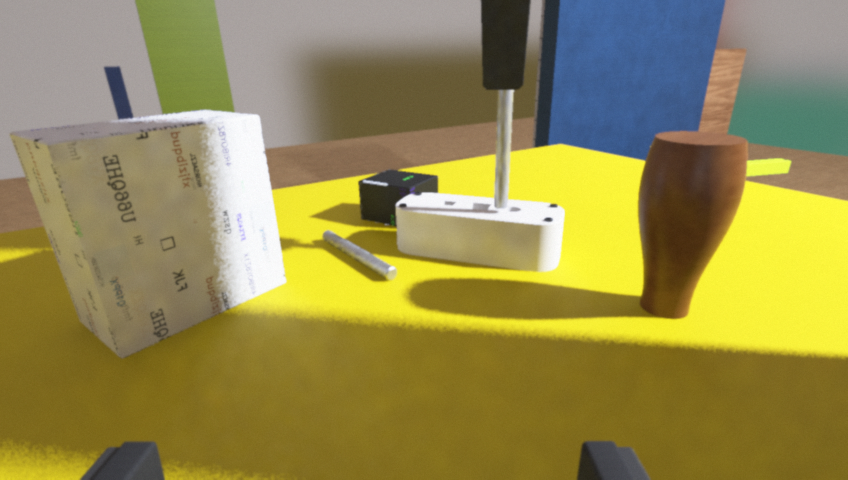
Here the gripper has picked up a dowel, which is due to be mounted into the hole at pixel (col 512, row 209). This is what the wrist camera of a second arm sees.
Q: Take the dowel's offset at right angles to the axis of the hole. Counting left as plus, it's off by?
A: 5.8 mm
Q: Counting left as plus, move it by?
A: -5.8 mm
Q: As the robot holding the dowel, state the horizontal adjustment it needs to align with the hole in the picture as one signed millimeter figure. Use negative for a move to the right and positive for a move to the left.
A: -5.8 mm
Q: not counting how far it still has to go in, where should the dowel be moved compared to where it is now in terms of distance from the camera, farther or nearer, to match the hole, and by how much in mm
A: farther, 5.0 mm
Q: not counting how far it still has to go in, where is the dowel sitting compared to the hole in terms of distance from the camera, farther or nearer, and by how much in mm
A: nearer, 5.0 mm
